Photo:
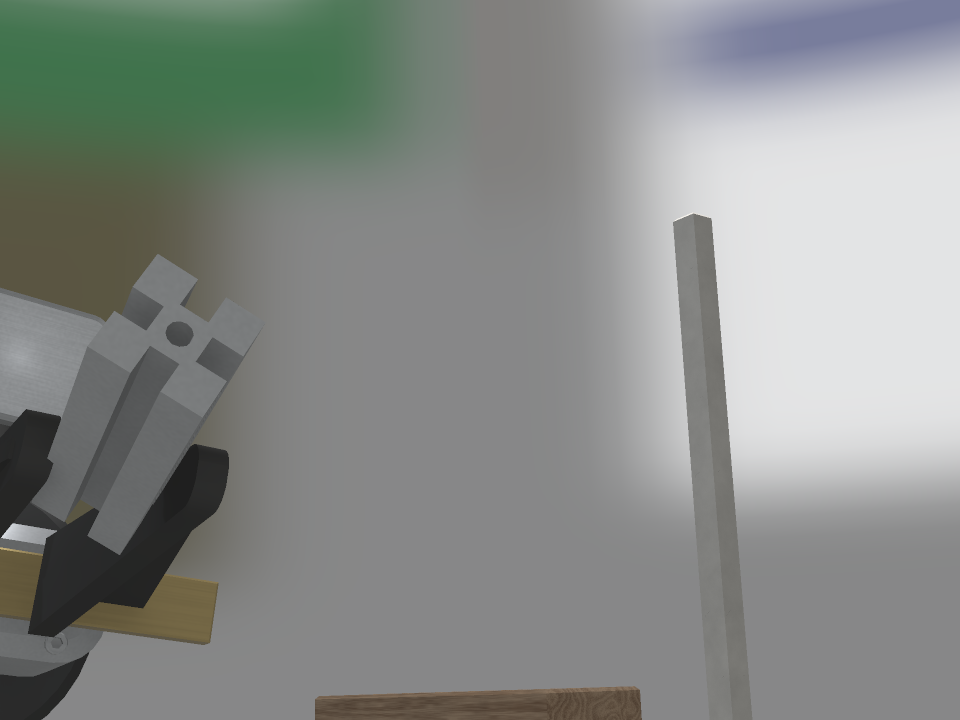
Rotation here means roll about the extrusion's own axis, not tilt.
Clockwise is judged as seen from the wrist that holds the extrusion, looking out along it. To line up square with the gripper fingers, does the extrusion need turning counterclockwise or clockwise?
Clockwise
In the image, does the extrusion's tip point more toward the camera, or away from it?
Toward
